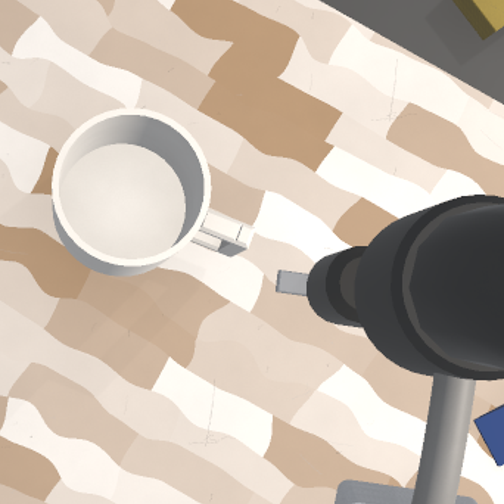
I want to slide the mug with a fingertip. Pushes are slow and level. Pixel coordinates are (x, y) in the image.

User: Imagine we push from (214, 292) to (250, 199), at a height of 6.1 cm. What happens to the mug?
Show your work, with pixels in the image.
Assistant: In the image, it goes mostly up.
The center of mass is at (135, 203). Projected to the push's height, it's at (137, 199).
The push's line passes right of the center of mass.
Pushing up, right of the center of mass, turns it counterclockwise.
Answer: It slides, and turns counterclockwise by about 25° (seen from above).
